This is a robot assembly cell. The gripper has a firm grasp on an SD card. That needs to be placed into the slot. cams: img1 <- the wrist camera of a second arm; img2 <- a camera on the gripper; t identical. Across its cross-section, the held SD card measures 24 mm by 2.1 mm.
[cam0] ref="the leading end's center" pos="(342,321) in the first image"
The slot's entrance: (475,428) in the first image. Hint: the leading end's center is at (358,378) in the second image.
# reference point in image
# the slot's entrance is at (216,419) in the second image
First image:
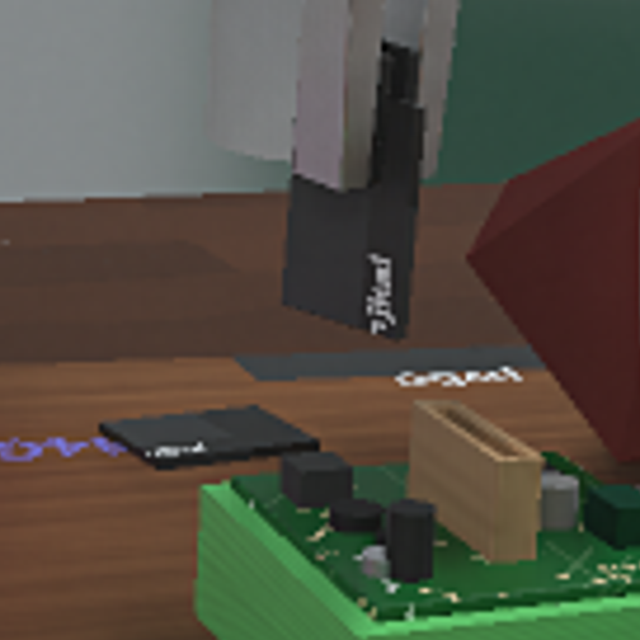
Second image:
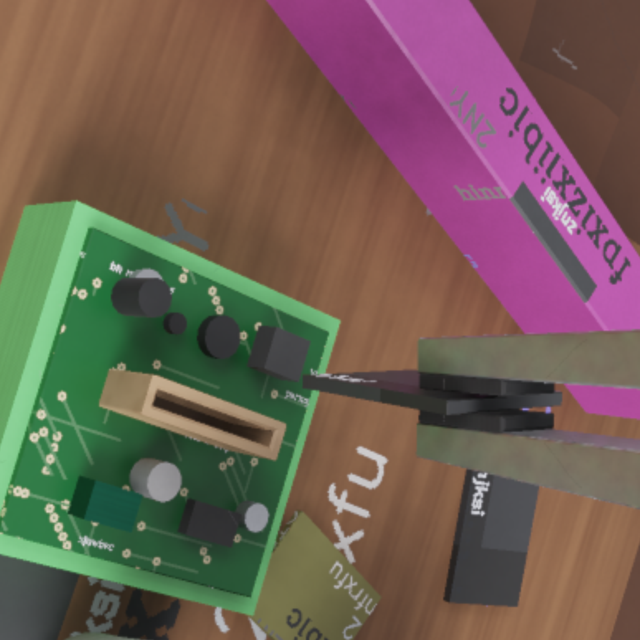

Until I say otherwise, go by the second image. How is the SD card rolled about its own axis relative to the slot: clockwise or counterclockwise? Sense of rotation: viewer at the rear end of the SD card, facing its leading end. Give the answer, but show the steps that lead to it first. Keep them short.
Across its leading end, its midline runs from (358,384) to (358,372)
Matched to the slot, that would run from (356,384) to (360,372)
So it's rolled about 20° counterclockwise
=> Counterclockwise
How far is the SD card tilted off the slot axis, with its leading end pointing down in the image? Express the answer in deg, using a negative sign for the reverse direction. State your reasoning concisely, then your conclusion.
Leading end at (358,378)
30 mm back along its center line: (496,401)
If it were straight, that would be at (496,394)
The difference has a component of 6.9 px down in the image
At about 6.94 px/mm, that's 6.9 / 6.94 = 1.0 mm
Its rear end leans asin(1.0 / 30) = 2° that way, so its leading end points up in the image
=> -2
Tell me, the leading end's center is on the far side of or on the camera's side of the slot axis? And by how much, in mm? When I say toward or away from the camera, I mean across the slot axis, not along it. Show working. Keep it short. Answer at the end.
The second image: leading end at (358,378), slot at (216,419)
The first image: leading end at (342,321), slot at (475,428)
Let g be the gap along the axis, d the offset away from the second image's camera, and s the offset downward in the second image
s ≈ -10.0 mm
In the second image it looks 21.7 mm out along the axis: 0.58 g + 0.82 d + 0.04 s = 21.7
In the first image it looks 13.4 mm out along the axis: 0.96 g + 0.23 d + 0.17 s = 13.4
Solving: g = 11.2 mm, d = 19.1 mm
=> 19.1 mm to the far side
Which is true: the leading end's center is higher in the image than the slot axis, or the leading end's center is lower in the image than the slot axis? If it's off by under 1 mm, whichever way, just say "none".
Higher
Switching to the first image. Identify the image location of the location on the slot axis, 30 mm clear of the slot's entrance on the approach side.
(490,211)
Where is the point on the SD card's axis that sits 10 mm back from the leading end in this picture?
(348,250)
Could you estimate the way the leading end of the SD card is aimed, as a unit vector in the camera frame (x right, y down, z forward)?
[-0.09, 0.99, 0.13]
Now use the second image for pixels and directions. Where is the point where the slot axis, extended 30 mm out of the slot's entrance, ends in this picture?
(335,441)
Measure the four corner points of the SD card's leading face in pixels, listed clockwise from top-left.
(301,374), (412,369), (411,381), (301,387)
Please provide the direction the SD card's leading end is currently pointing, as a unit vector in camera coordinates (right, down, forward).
[-0.56, -0.16, 0.81]
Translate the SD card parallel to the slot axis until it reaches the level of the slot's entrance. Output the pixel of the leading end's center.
(315,373)
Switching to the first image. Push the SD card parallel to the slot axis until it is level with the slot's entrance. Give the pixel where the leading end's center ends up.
(337,399)
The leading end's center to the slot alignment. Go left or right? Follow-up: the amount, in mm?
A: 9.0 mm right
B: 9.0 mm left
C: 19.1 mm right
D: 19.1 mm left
C
